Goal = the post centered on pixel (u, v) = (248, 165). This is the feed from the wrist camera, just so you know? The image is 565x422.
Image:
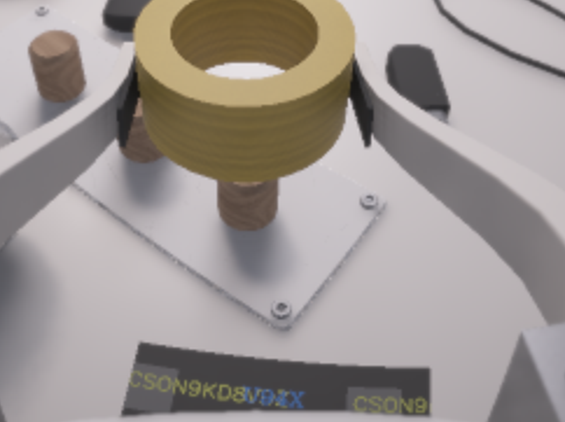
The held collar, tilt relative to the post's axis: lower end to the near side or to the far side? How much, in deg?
2 degrees to the near side
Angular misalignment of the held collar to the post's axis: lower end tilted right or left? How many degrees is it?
0 degrees
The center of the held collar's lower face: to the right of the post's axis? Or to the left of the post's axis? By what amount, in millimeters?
1.0 mm left
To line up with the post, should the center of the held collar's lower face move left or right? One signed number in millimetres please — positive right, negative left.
1.0
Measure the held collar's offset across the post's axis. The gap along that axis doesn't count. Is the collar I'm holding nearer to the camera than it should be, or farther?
It's nearer than it should be.
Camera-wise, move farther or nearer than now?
Farther
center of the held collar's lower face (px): (244, 106)
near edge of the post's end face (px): (248, 185)
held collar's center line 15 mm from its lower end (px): (244, 52)
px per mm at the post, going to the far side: 2.5
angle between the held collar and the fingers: 75 degrees
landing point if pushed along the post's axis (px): (243, 254)
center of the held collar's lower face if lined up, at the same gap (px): (249, 12)
